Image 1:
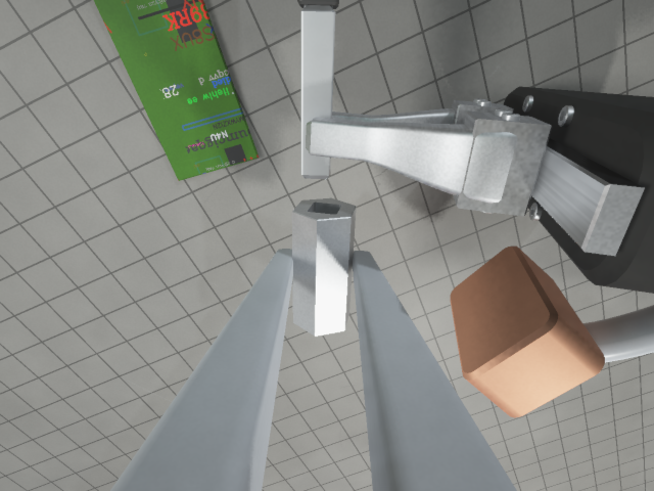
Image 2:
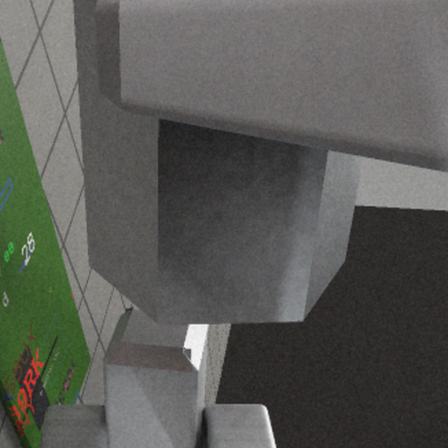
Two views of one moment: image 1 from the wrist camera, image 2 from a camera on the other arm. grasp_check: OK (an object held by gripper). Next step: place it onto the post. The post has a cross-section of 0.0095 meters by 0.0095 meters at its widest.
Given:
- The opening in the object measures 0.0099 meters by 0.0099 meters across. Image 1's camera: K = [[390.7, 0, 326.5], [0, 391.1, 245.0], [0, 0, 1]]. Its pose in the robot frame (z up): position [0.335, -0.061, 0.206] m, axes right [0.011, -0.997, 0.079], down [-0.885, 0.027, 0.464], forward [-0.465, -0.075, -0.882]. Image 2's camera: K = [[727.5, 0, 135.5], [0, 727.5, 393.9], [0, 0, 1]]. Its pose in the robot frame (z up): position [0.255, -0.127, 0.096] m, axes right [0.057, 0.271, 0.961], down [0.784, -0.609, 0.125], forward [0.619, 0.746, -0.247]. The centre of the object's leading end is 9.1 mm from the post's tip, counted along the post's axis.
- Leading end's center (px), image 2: (216, 266)
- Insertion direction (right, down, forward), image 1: [0.03, -0.90, -0.43]

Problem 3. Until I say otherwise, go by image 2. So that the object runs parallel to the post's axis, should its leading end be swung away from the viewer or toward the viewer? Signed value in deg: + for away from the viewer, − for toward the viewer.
0
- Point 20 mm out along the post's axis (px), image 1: (315, 230)
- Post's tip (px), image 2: (157, 327)

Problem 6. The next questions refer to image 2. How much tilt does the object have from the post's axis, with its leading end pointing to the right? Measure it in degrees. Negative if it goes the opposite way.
0

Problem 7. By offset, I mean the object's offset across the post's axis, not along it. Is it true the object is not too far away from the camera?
Yes
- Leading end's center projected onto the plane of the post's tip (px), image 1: (325, 181)
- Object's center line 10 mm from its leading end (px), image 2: (223, 153)

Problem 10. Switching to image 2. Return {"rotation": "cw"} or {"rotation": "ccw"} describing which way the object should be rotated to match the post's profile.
{"rotation": "cw"}
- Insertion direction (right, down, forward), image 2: [0.02, 0.79, 0.61]

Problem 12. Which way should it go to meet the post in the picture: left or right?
Left

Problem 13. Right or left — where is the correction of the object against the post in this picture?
Left
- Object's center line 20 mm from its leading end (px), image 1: (323, 261)
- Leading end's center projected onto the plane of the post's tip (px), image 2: (211, 351)
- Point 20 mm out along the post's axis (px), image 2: (157, 125)
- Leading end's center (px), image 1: (324, 208)
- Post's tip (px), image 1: (316, 176)
